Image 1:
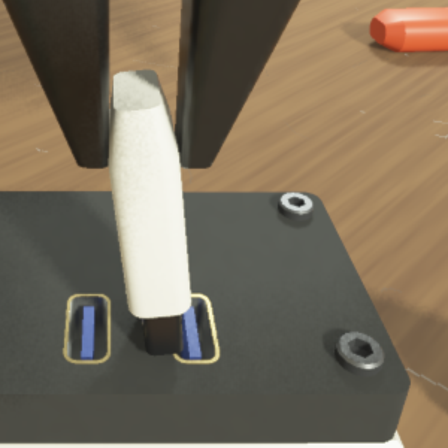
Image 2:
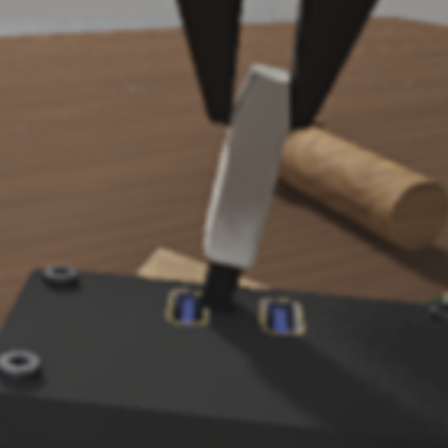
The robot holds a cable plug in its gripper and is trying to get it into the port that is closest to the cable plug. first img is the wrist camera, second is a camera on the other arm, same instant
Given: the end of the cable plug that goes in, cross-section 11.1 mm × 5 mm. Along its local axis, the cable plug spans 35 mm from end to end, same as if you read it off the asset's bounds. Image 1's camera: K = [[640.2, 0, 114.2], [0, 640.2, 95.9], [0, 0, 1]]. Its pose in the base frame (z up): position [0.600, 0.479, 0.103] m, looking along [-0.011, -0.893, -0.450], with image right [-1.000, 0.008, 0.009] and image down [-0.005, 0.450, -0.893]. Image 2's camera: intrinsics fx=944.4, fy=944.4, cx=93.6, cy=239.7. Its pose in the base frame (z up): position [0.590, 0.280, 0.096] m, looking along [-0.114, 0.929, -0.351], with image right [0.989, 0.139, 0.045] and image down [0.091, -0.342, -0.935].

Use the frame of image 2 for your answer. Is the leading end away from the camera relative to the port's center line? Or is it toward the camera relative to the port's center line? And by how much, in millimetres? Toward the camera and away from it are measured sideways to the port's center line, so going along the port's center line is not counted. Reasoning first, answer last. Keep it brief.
Image 2: leading end at (217,298), port at (188,307)
Image 1: leading end at (162,322), port at (192,326)
Let g be the gap along the axis, d the offset away from image 2's camera, and s the offset to the right in image 2
s ≈ 4.2 mm
In image 2 it looks 1.8 mm out along the axis: 0.91 g + 0.41 d - 0.01 s = 1.8
In image 1 it looks 0.0 mm out along the axis: 0.69 g - 0.71 d - 0.13 s = 0.0
Solving: g = 1.6 mm, d = 0.8 mm
Answer: 0.8 mm away
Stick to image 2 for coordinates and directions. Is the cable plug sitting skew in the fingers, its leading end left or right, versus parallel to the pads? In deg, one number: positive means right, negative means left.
-7
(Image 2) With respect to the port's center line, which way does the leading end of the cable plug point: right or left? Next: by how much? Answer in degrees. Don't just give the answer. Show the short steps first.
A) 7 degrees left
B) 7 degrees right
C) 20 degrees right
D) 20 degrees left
Leading end at (217,298)
30 mm back along its center line: (261,110)
If it were straight, that would be at (235,107)
The difference has a component of 26.2 px right
At about 7.04 px/mm, that's 26.2 / 7.04 = 3.7 mm
Its tail end leans asin(3.7 / 30) = 7° that way, so its leading end points left
Answer: A
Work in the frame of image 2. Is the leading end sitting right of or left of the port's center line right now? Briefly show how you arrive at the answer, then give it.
Leading end at (217,298), port at (188,307)
Gap along the axis ≈ 1.6 mm
Pushed straight in, it lands at (216,307)
Its miss has a component of 27.5 px right
Scale that way ≈ 6.49 px/mm
Offset = 27.5 / 6.49 = 4.2 mm
Answer: right
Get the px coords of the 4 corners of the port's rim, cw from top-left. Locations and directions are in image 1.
(169,296), (205,296), (217,360), (176,360)
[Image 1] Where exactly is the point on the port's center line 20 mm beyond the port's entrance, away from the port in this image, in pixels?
(202,208)
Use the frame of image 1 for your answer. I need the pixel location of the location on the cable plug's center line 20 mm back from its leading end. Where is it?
(148,203)
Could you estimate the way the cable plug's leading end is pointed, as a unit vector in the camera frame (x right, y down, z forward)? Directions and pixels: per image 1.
[0.11, 0.88, 0.45]
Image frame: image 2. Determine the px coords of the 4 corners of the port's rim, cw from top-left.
(173,291), (206,294), (204,324), (169,321)
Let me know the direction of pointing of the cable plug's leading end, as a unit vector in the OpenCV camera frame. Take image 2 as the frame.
[-0.17, 0.92, 0.36]
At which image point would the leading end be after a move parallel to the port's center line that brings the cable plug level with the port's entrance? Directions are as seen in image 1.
(161,331)
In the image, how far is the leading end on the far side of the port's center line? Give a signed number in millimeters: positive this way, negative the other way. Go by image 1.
-1.5
